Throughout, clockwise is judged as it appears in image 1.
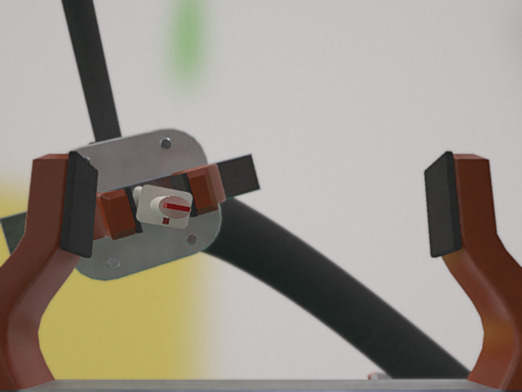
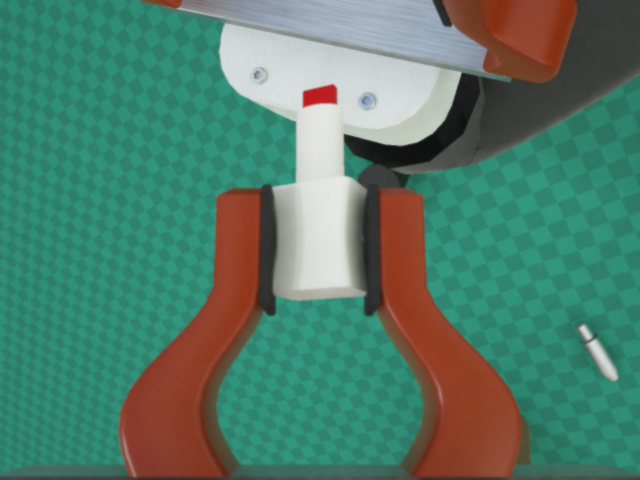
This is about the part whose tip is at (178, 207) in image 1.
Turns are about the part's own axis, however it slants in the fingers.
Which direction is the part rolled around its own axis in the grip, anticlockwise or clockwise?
Clockwise
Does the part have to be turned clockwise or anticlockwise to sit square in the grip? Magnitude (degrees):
26° anticlockwise
